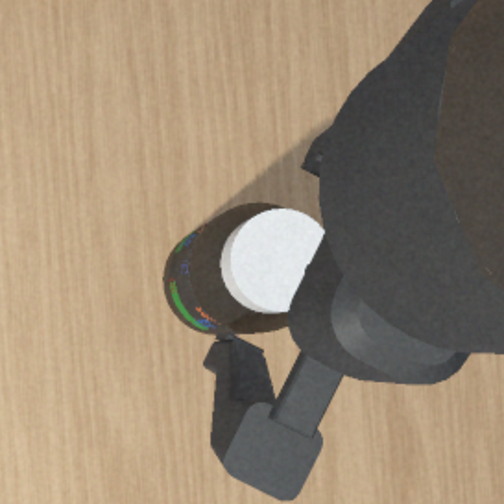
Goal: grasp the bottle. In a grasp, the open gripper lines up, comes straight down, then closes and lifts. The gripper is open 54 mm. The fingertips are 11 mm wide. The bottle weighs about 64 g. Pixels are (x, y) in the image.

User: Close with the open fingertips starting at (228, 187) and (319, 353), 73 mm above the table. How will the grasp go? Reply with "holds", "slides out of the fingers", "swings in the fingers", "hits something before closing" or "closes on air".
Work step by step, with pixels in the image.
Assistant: Way in: clear.
The fingers overlap it by 16 mm from their tips.
Width at the pads: 28 mm
Once gripped, the pads press on it head-on.
Weight: about 64 g
Center of mass: (242, 272), 1 mm horizontally from the middle of where it's gripped
The pads can hold that.
Answer: holds
